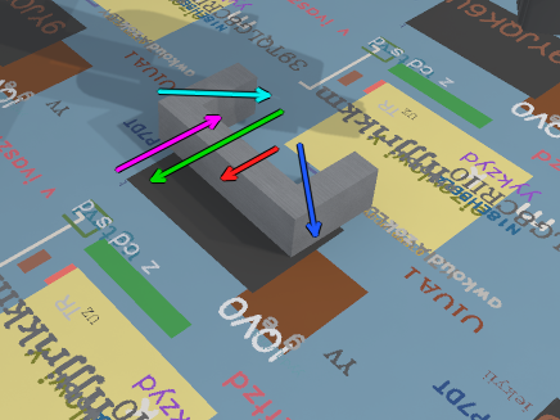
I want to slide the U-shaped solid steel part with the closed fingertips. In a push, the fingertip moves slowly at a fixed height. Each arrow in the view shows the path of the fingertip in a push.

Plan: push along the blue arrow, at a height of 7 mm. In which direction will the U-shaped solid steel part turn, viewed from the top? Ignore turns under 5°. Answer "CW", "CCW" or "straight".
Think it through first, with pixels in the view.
The push goes from (299, 145) to (315, 234).
In the view, it goes mostly down.
The center of mass is at (251, 159). Projected to the push's height, it's at (250, 167).
The push's line passes right of the center of mass.
Pushing down, right of the center of mass, turns it clockwise.
Answer: CW
